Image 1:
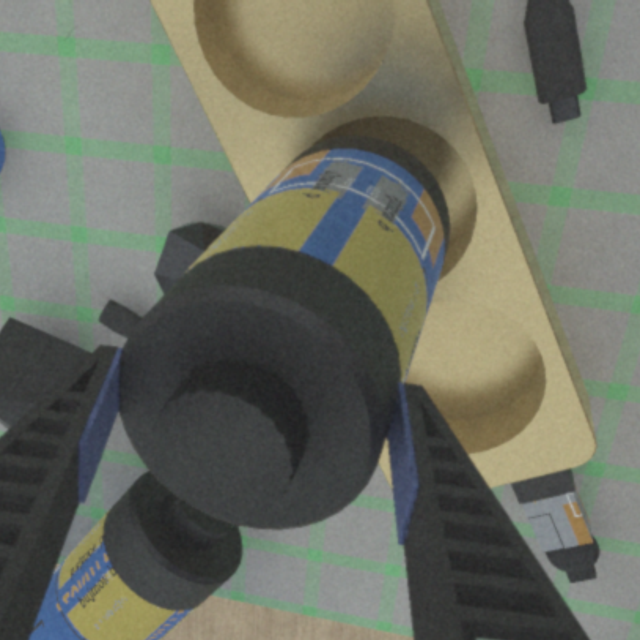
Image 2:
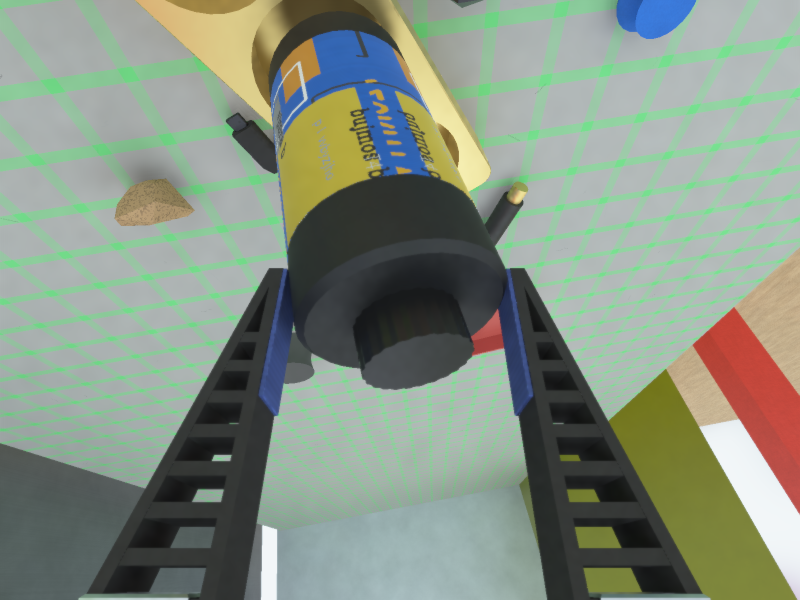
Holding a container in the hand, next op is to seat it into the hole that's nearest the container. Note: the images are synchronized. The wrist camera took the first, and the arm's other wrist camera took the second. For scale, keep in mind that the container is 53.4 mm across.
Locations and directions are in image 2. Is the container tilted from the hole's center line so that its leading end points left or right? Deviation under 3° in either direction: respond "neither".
Left
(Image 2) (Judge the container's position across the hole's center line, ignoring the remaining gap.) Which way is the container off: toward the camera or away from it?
Toward the camera, 0.7 mm.
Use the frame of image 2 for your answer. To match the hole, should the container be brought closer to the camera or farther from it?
Farther
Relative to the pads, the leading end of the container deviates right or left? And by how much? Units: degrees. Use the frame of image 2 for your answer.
Left, 13°
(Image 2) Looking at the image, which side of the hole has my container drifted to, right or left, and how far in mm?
Right, 4.9 mm
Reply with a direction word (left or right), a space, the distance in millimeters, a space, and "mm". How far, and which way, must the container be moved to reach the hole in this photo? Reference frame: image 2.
left 4.9 mm
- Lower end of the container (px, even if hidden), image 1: (357, 226)
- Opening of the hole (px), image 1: (379, 212)
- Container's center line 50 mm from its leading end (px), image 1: (316, 294)
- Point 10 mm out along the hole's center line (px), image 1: (375, 223)
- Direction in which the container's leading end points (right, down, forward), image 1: [0.31, -0.48, 0.82]
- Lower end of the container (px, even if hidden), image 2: (339, 86)
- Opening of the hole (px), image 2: (325, 72)
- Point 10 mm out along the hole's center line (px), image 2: (326, 85)
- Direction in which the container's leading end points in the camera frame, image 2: [-0.23, -0.80, 0.55]
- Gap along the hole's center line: 12.9 mm
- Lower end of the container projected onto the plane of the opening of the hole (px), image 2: (336, 69)
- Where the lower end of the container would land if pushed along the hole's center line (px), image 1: (363, 211)
